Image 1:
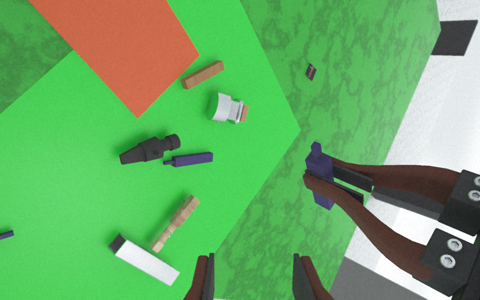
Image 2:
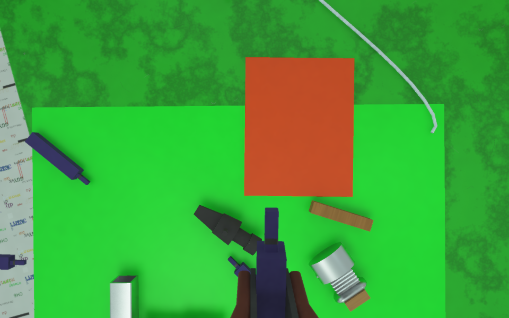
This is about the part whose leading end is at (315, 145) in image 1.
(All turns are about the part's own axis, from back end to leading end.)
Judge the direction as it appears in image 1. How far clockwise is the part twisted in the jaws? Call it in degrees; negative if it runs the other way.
+2
